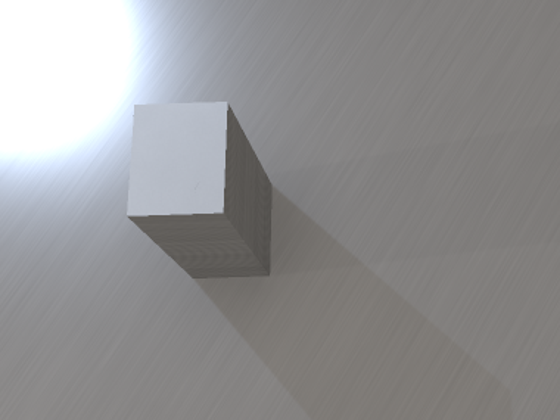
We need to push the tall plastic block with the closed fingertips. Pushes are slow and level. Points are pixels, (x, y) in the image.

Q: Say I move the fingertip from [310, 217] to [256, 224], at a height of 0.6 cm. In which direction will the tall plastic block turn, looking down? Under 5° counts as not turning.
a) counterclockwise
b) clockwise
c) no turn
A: c
